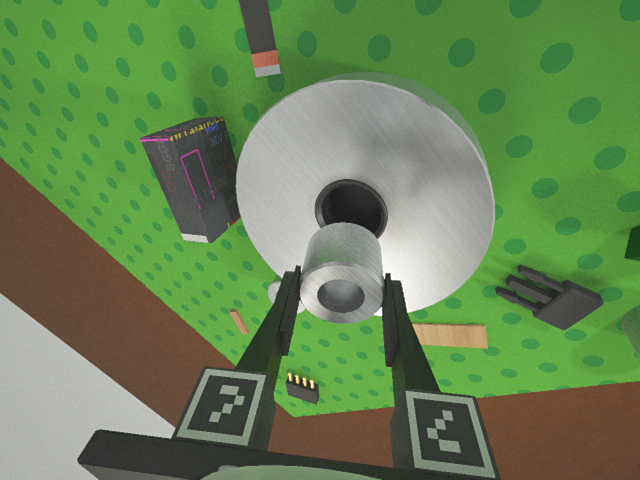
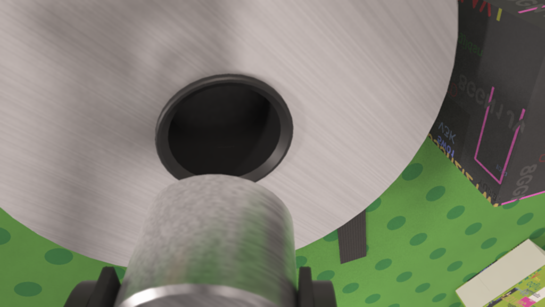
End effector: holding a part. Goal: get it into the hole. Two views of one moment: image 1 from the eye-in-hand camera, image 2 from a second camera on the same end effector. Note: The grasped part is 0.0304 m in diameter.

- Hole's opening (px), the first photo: (349,216)
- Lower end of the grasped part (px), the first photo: (343,253)
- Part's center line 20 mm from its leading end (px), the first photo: (341,288)
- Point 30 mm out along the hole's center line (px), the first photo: (330,251)
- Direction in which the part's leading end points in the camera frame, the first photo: [0.11, -0.59, 0.80]
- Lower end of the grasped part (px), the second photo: (220,230)
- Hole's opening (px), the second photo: (227,140)
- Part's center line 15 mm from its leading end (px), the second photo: (211,295)
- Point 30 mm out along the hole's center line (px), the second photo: (248,223)
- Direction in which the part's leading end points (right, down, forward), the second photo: [0.00, -0.61, 0.79]
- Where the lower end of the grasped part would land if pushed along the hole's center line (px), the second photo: (205,144)
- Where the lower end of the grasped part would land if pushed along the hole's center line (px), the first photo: (360,217)

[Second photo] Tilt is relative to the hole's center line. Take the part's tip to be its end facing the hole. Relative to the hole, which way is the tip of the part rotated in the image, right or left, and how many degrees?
Right, 13 degrees

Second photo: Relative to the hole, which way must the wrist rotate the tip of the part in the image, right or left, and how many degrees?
Left, 13 degrees

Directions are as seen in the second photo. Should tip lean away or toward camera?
toward

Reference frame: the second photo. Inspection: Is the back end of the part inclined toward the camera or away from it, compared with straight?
The back end is inclined 2° toward the camera.
